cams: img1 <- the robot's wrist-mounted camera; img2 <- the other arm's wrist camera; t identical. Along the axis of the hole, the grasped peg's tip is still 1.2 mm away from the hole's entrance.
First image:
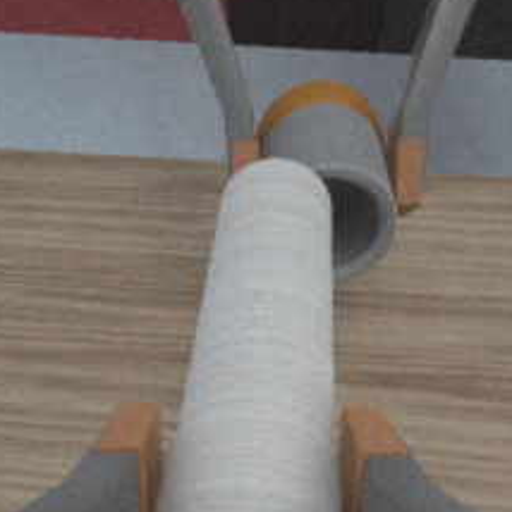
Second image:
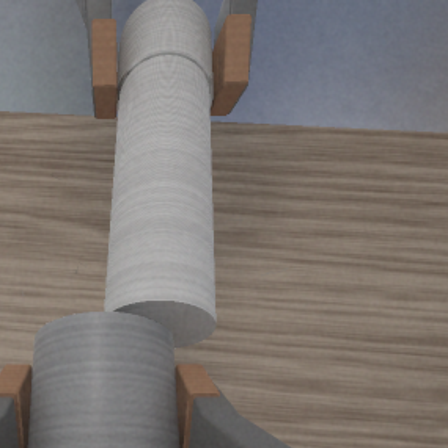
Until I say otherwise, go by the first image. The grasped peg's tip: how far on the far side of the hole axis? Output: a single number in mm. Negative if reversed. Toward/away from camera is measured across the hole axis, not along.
-10

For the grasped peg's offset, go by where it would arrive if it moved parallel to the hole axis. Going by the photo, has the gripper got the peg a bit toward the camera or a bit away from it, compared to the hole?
A bit toward the camera, 10 mm.
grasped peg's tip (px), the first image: (275, 210)
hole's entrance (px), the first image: (327, 231)
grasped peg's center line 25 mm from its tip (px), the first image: (271, 263)
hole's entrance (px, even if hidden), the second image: (103, 342)
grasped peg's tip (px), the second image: (158, 327)
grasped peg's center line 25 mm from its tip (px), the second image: (160, 254)
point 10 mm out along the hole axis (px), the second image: (103, 313)
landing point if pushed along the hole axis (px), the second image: (158, 331)
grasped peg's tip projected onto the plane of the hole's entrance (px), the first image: (275, 207)
